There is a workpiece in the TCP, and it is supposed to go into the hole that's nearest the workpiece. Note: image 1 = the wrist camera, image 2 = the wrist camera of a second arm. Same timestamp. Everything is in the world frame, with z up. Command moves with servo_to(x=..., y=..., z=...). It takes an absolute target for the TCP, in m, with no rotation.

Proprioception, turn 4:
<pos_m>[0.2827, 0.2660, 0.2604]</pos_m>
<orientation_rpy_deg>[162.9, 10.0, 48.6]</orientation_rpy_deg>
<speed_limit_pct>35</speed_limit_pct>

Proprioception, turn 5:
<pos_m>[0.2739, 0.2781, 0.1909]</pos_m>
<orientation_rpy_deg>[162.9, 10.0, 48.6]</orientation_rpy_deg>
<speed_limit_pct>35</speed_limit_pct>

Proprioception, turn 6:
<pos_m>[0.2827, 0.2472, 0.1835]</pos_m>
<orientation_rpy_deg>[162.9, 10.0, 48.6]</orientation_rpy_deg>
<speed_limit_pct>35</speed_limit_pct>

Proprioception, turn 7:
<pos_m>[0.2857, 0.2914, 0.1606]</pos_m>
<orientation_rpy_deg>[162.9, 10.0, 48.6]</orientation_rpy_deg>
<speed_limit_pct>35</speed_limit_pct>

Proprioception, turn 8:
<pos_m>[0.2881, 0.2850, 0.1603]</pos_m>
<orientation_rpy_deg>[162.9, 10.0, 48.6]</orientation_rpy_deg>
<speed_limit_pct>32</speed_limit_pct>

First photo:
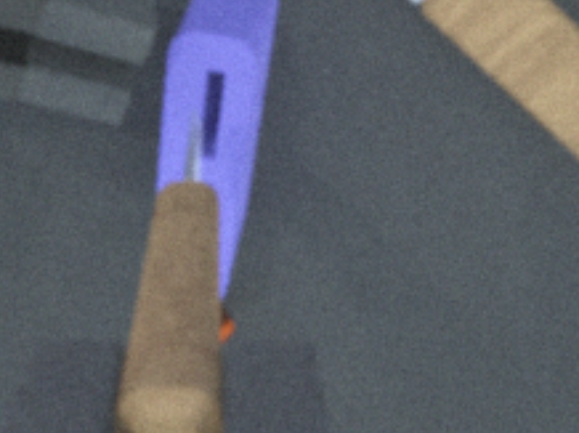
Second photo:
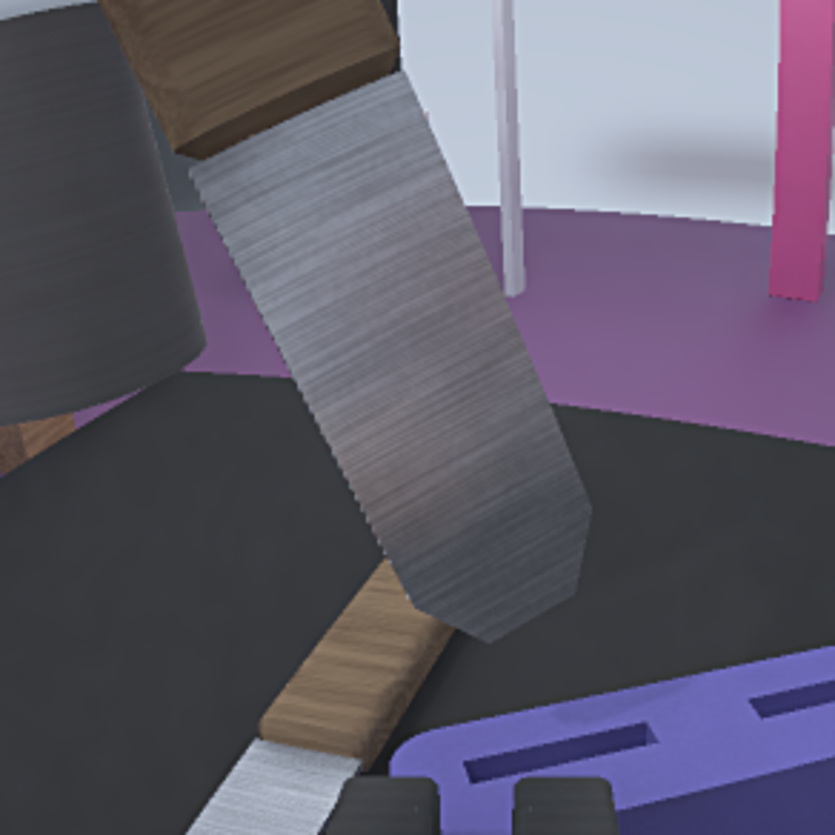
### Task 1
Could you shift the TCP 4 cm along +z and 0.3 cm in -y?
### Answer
servo_to(x=0.2881, y=0.2820, z=0.2003)
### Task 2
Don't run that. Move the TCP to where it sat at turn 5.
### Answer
servo_to(x=0.2739, y=0.2781, z=0.1909)
